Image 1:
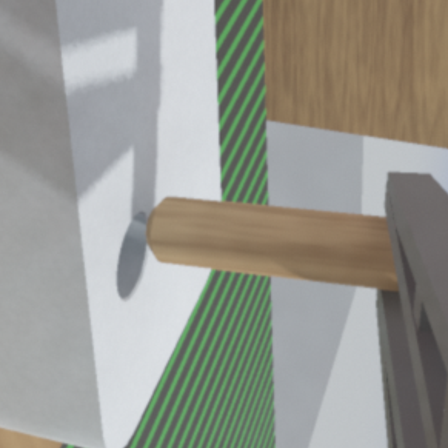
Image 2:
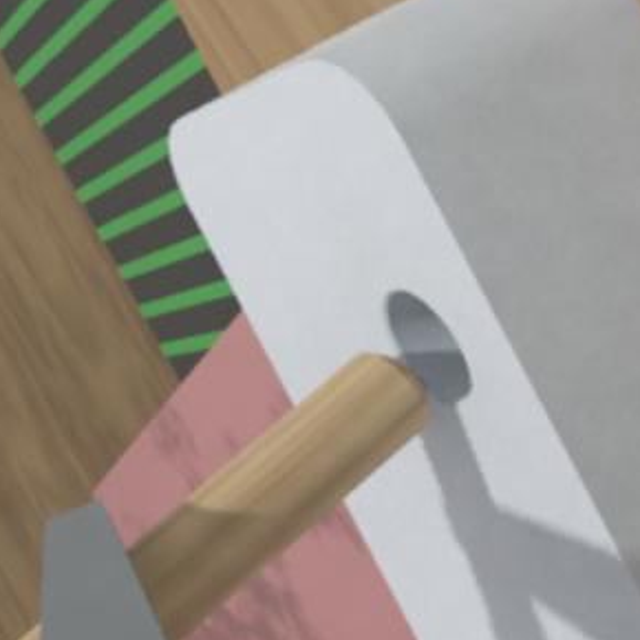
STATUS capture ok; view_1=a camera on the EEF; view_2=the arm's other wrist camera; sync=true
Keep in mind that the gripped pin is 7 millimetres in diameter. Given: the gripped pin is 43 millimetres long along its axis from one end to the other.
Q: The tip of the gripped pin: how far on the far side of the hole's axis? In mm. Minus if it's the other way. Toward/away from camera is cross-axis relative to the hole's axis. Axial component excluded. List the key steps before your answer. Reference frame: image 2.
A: Image 2: tip at (402, 380), hole at (425, 347)
Image 1: tip at (155, 228), hole at (133, 256)
Let g be the gap along the axis, d the offset away from image 2's camera, and s the offset downward in image 2
s ≈ 1.2 mm
In image 2 it looks 2.7 mm out along the axis: 0.91 g + 0.42 d = 2.7
In image 1 it looks -3.2 mm across the axis (down is positive): -0.84 d - 0.55 s = -3.2
Solving: g = 1.6 mm, d = 3.0 mm
Answer: 3.0

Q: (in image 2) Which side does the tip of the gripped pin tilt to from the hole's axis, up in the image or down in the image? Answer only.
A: up

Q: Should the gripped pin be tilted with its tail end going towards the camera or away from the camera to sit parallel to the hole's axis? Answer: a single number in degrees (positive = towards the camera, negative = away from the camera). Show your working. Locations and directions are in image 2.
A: If it were straight, the gripped pin would be seen about 66° from end-on
It's seen about 65° from end-on
Its tail end leans 66 - 65 = 1° towards the camera, so its tip points away from the camera
Answer: -1

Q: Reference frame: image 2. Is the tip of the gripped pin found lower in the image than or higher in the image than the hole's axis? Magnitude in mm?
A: 1.2 mm lower
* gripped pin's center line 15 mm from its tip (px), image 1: (288, 242)
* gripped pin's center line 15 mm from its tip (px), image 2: (252, 510)
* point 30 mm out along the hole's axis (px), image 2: (65, 559)
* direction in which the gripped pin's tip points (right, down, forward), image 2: [0.77, -0.58, 0.26]
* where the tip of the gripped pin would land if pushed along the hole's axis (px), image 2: (418, 371)
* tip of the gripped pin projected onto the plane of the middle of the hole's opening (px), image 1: (142, 225)
